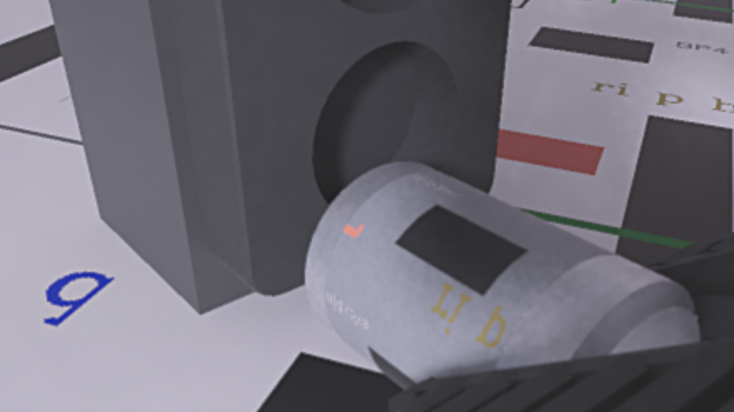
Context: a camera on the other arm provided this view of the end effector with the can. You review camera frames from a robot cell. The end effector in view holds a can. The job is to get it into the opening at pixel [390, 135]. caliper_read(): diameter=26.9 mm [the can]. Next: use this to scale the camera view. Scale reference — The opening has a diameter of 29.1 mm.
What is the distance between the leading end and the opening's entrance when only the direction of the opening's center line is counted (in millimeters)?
12.5
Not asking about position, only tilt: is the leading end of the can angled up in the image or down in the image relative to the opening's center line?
Down
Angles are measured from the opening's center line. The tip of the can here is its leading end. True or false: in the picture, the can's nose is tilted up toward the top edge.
False
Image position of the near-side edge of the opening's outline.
(330, 92)
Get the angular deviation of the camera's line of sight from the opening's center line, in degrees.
46
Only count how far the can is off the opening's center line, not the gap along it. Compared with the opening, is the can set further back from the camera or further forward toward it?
Further forward
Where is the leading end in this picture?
(379, 247)
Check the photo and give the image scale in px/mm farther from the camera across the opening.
4.6
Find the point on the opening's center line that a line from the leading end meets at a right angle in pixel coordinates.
(445, 164)
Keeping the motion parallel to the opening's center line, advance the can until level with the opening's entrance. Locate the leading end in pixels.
(327, 212)
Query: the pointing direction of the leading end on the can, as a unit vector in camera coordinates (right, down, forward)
[-0.66, -0.38, 0.65]
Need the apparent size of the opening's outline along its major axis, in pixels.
189
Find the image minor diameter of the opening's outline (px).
133
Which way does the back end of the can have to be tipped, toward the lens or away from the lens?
Away from the lens
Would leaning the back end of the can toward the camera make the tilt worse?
Yes
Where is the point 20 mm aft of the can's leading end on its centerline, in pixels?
(474, 306)
